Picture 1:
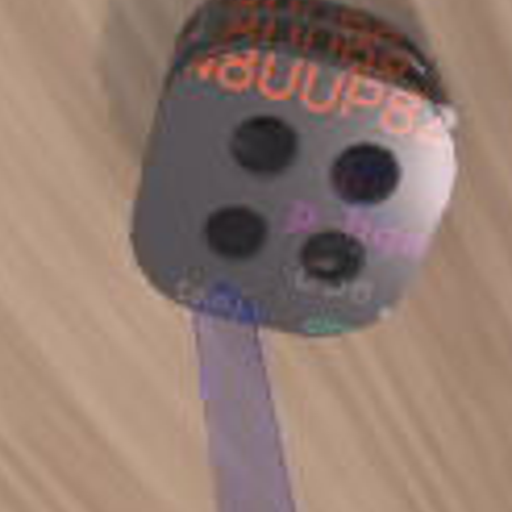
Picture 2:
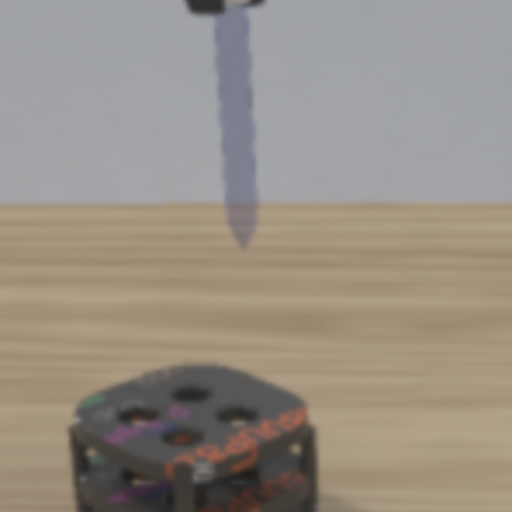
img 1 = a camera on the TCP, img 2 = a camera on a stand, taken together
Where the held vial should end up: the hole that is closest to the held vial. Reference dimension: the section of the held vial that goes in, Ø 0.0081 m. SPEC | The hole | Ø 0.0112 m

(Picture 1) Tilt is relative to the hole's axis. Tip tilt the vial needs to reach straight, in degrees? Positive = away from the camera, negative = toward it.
-4°
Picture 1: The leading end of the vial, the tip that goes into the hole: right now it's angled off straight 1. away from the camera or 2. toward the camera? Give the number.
1
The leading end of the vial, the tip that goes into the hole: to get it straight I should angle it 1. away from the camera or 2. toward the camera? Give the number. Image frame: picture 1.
2
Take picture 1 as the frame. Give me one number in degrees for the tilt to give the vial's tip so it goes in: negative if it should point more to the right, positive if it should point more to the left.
-7°
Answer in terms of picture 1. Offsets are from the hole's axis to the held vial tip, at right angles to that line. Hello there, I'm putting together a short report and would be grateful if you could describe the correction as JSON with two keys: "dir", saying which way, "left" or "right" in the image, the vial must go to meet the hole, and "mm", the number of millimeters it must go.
{"dir": "right", "mm": 6.0}
